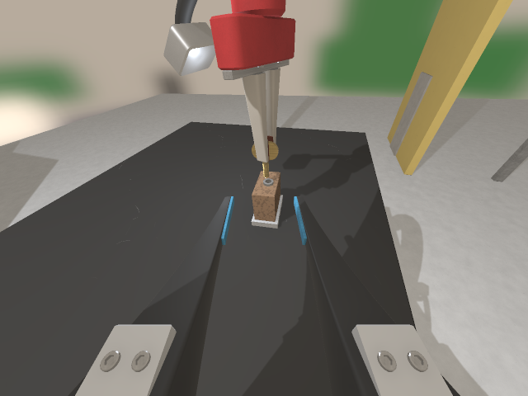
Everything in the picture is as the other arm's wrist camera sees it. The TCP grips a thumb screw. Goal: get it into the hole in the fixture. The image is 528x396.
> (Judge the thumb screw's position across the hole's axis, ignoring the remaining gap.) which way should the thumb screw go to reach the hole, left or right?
right
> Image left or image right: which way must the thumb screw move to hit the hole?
Image right
